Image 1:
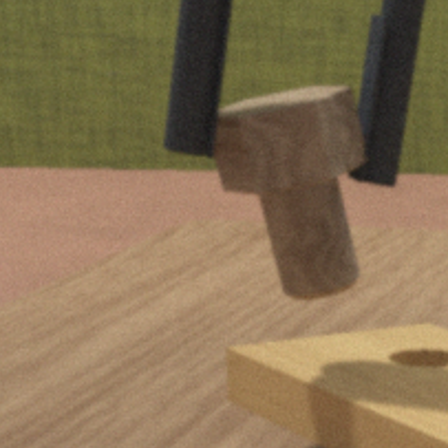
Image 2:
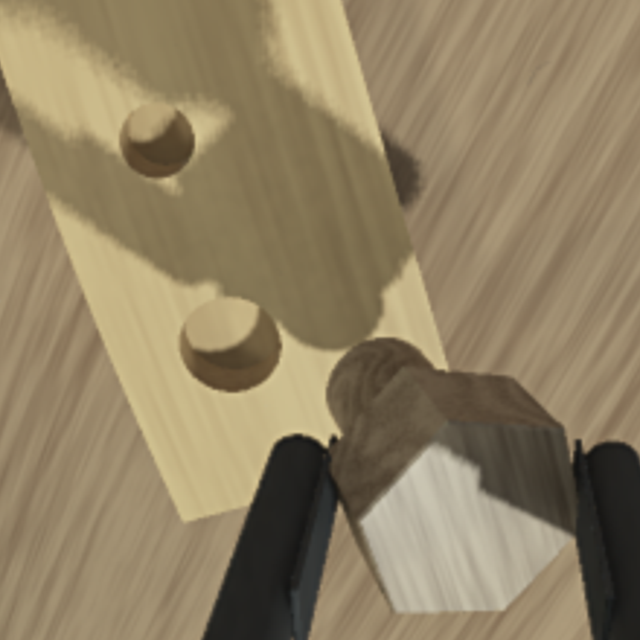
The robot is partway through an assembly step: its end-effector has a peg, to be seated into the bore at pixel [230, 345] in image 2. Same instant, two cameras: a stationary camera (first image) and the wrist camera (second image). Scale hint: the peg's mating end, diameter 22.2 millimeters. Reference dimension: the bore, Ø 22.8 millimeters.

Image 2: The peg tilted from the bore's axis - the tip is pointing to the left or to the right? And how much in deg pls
left, 12.9°

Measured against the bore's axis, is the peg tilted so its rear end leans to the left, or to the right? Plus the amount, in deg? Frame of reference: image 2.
right, 12.9°

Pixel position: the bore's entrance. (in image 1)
(427, 357)

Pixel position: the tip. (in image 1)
(323, 290)

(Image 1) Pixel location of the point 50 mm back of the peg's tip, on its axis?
(279, 110)

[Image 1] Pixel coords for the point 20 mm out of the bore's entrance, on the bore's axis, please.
(427, 289)

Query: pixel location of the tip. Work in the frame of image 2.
(376, 384)

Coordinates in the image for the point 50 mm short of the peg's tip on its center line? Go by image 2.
(472, 515)

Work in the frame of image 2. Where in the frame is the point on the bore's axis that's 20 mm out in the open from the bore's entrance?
(224, 385)

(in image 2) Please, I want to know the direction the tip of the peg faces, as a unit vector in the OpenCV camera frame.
[-0.35, -0.28, 0.89]

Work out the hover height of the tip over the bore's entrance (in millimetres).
21.0 mm

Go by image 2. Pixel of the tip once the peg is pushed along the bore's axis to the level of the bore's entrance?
(369, 343)

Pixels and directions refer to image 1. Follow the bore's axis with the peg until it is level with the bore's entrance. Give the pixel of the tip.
(324, 363)
